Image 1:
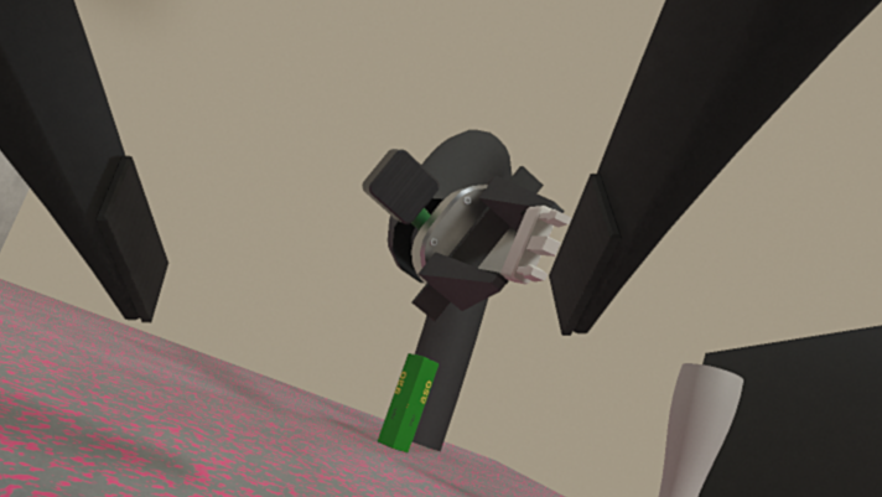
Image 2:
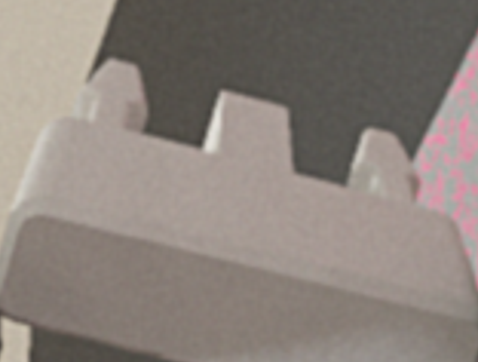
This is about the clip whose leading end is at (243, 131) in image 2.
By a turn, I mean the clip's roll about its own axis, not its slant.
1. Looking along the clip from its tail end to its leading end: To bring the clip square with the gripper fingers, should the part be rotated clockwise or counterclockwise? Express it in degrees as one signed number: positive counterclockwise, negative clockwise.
+17

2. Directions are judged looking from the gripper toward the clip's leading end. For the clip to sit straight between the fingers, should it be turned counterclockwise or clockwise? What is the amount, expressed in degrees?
Counterclockwise, 17°

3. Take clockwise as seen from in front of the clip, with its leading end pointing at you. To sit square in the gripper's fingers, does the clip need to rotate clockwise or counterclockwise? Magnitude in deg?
Clockwise, 17°
